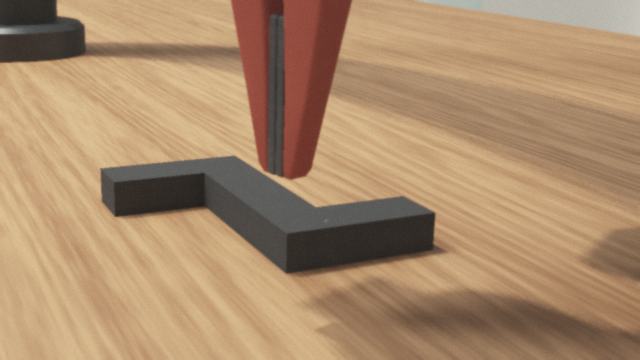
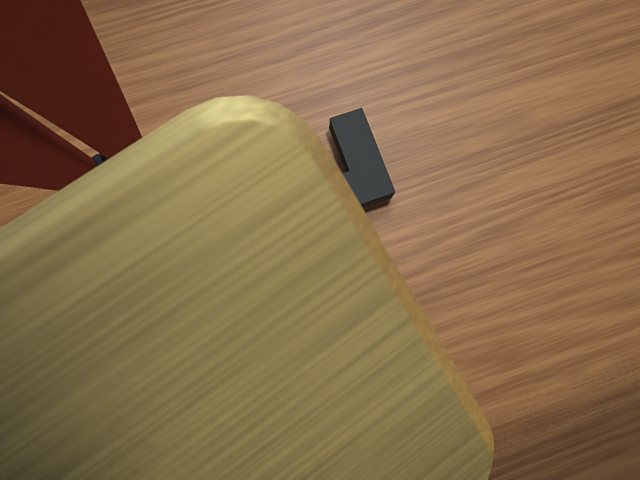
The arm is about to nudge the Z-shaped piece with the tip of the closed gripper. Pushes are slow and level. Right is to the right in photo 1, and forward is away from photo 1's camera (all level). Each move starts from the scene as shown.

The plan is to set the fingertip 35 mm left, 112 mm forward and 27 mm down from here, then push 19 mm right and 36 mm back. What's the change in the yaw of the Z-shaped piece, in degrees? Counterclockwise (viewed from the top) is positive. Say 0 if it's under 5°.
0

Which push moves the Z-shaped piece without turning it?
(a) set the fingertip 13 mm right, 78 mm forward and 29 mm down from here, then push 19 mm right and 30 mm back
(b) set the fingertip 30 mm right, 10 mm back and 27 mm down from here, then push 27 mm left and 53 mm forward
(b)

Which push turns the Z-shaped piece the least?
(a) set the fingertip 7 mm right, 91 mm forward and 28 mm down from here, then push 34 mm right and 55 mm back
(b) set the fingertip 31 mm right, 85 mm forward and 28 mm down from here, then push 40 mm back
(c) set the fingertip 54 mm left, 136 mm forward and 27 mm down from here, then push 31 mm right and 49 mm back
(c)

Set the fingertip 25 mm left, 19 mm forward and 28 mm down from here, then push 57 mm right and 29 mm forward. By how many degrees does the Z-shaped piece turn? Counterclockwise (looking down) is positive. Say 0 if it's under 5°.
39

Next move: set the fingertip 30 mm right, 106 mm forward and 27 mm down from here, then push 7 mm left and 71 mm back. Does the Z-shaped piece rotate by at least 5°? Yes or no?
Yes

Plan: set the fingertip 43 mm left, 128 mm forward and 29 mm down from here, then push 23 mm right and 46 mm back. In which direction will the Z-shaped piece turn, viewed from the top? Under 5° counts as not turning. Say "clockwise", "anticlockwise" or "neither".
neither
